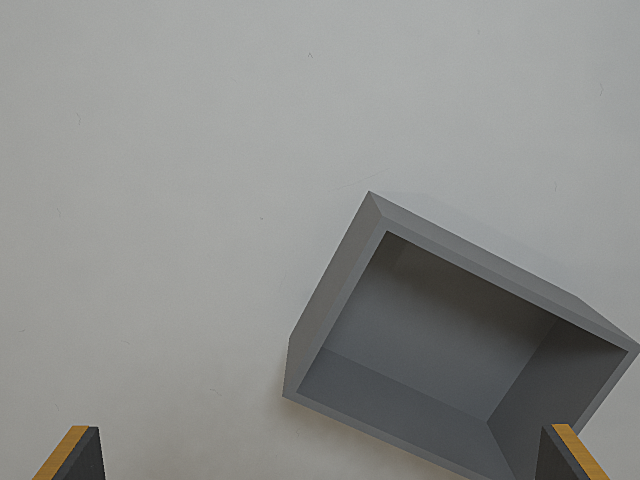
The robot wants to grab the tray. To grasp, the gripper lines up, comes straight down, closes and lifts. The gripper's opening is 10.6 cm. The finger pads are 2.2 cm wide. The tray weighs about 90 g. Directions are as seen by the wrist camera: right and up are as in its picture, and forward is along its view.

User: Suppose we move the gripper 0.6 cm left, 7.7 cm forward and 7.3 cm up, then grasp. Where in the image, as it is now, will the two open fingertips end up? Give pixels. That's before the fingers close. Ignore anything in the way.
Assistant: [172, 195] and [438, 194]

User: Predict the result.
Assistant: A finger catches its edge, and pushes it aside.
